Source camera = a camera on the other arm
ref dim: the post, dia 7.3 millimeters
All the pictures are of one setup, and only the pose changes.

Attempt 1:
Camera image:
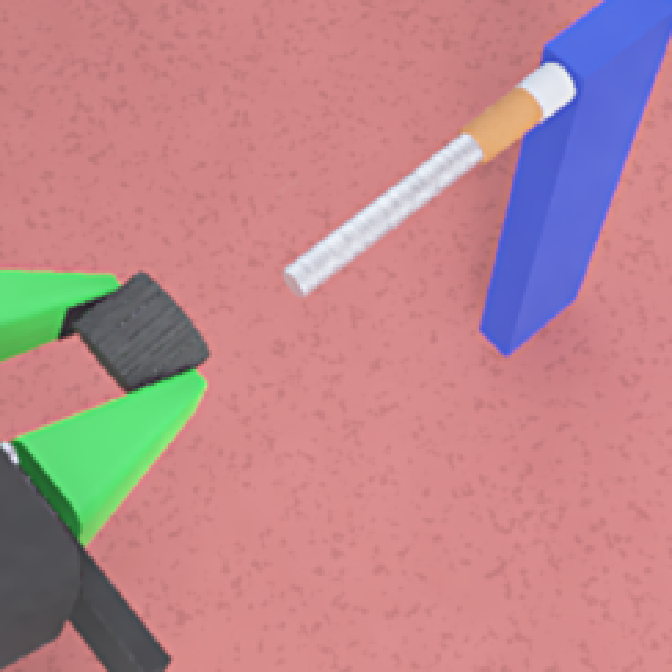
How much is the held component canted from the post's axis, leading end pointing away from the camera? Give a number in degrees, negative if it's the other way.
-4
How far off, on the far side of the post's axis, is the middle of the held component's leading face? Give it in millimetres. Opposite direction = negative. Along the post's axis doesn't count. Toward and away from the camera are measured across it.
-6.0

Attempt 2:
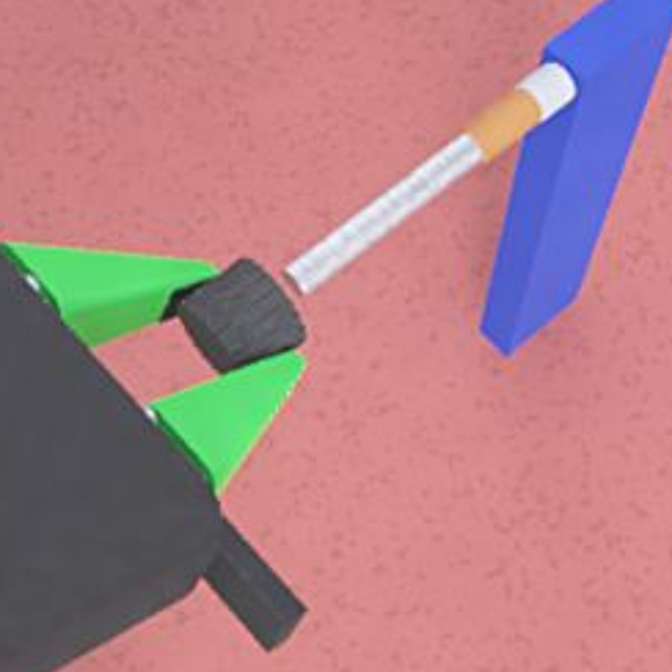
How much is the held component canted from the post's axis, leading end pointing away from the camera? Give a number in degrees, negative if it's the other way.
0
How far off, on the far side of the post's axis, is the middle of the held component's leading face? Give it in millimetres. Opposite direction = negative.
0.0

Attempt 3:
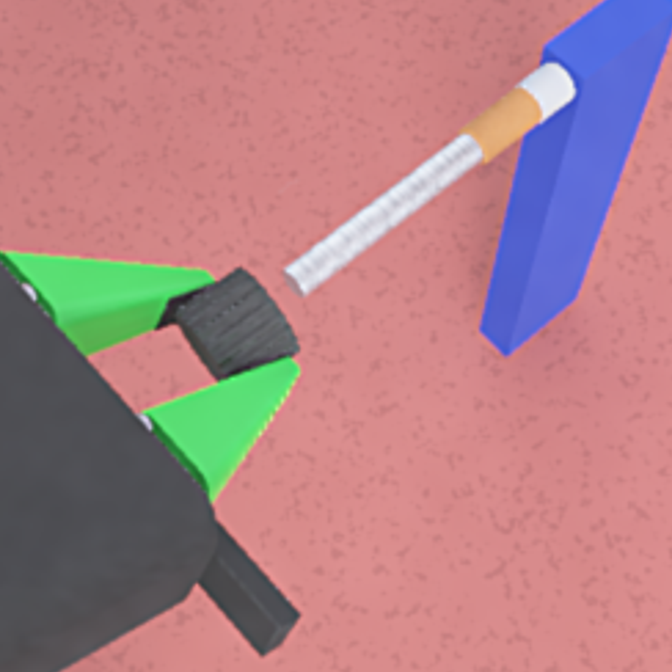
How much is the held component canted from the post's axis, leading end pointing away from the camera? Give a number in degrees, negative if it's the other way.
-5
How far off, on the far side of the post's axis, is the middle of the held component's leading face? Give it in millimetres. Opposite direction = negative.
2.3

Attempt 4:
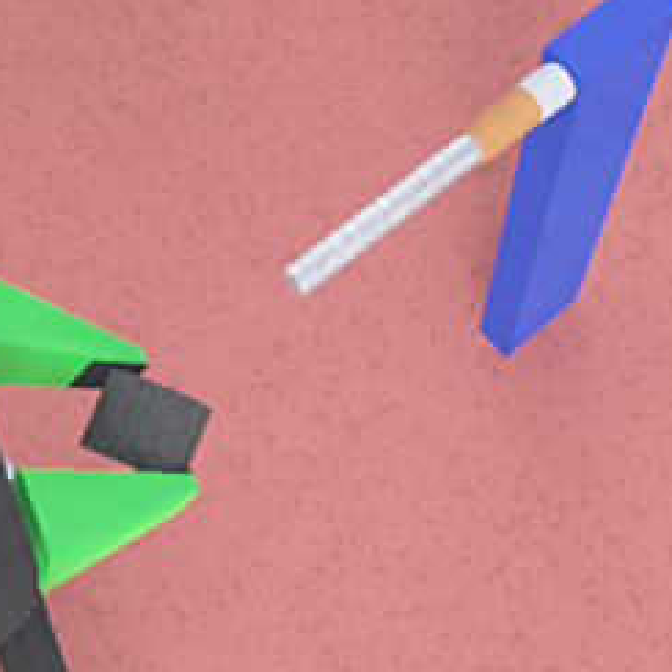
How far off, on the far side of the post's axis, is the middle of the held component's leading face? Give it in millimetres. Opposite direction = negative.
1.7

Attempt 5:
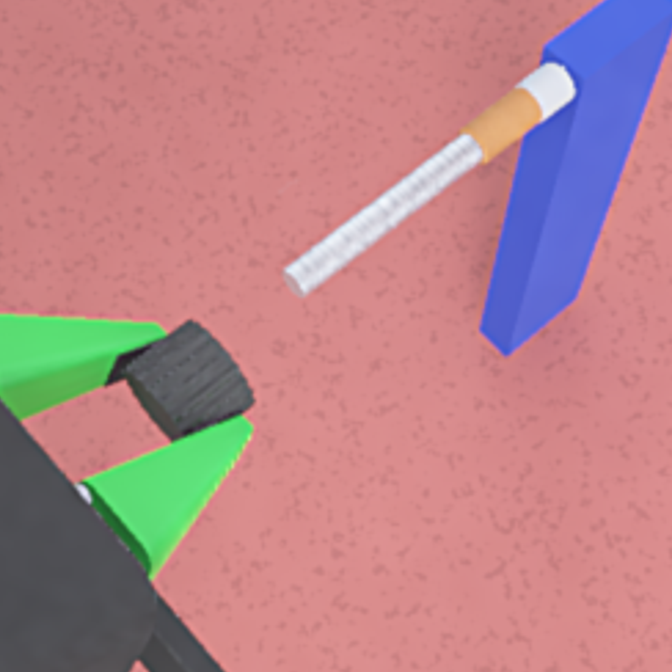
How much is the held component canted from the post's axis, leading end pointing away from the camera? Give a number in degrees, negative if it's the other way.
0
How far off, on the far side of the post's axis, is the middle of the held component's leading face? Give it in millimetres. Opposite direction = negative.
-0.8

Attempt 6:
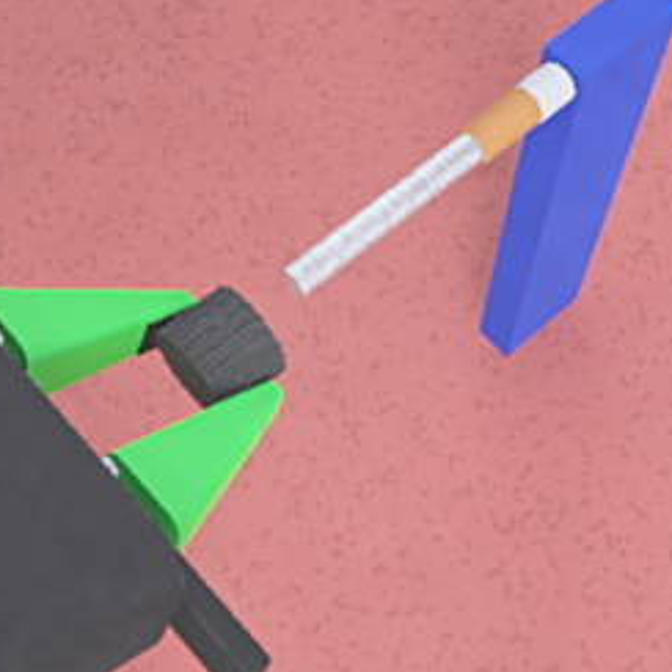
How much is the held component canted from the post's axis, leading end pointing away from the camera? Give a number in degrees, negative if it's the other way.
1
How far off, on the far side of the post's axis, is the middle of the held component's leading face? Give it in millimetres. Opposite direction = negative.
-0.5

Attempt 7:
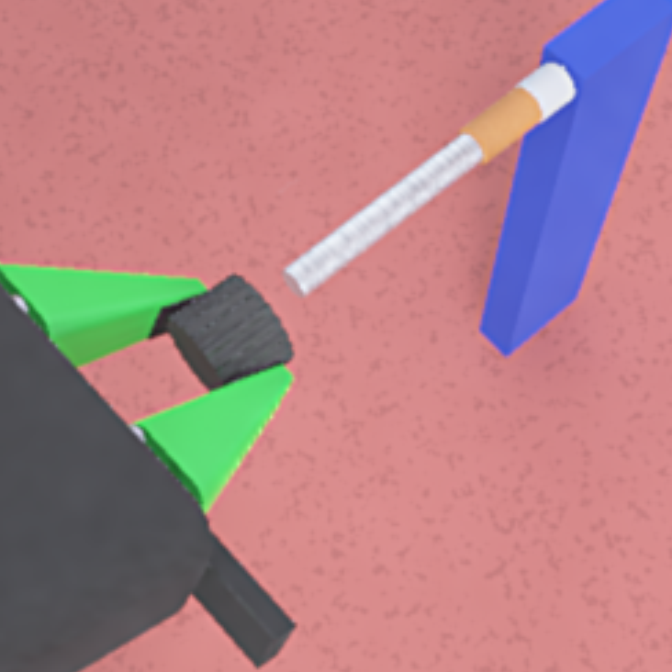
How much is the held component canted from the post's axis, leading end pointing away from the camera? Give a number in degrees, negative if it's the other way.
0
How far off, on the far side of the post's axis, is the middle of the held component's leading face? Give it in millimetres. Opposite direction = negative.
2.9

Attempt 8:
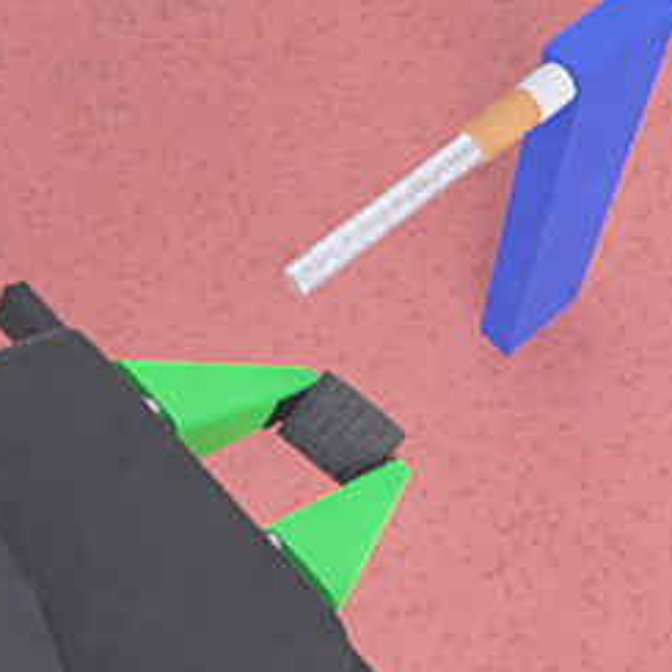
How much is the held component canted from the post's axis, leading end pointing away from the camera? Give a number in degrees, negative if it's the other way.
-12
